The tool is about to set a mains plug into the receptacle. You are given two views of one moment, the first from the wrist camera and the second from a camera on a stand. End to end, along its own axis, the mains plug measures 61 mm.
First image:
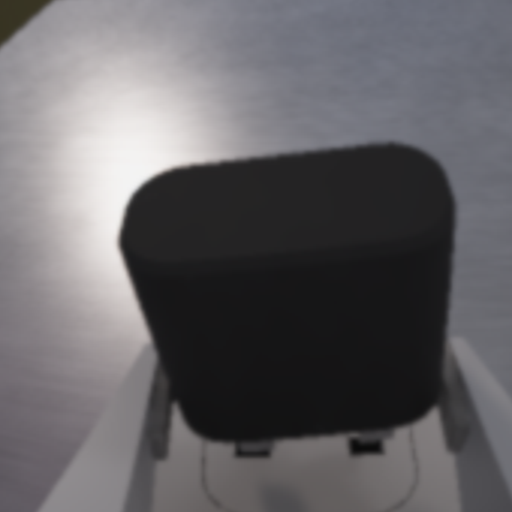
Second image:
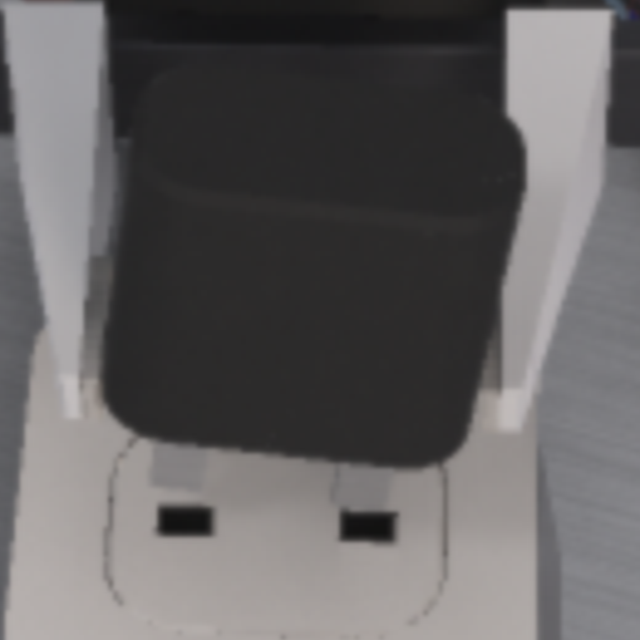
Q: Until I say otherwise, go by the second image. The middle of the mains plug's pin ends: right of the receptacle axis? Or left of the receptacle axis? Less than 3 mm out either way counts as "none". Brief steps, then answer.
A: Leading end at (267, 489), receptacle at (276, 523)
Gap along the axis ≈ 5.1 mm
Pushed straight in, it lands at (268, 515)
Its miss has a component of 7.9 px left
Scale that way ≈ 8.3 px/mm
Offset = 7.9 / 8.3 = 1.0 mm
So: none
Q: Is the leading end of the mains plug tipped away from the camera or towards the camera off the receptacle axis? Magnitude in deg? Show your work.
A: Leading end at (267, 489)
50 mm back along its center line: (317, 208)
If it were straight, that would be at (258, 222)
The difference has a component of 14.6 px away from the camera
At about 6.85 px/mm, that's 14.6 / 6.85 = 2.1 mm
Its tail end leans asin(2.1 / 50) = 2° that way, so its leading end points towards the camera
So: 2° towards
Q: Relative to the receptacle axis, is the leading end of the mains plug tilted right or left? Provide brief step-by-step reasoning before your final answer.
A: Leading end at (267, 489)
50 mm back along its center line: (317, 208)
If it were straight, that would be at (258, 222)
The difference has a component of 60.0 px right
At about 9.05 px/mm, that's 60.0 / 9.05 = 6.6 mm
Its tail end leans asin(6.6 / 50) = 8° that way, so its leading end points left
So: Left
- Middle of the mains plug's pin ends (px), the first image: (316, 439)
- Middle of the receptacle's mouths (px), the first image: (309, 447)
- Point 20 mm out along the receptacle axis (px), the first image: (315, 388)
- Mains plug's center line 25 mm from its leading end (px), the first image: (306, 365)
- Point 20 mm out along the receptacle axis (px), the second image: (273, 423)
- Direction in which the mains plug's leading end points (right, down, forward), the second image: [-0.02, 0.67, 0.74]
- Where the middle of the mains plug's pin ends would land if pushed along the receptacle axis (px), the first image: (315, 452)
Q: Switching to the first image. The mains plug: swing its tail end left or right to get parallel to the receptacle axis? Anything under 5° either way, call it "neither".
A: Right
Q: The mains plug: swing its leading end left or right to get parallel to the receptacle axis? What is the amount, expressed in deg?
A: 7° left
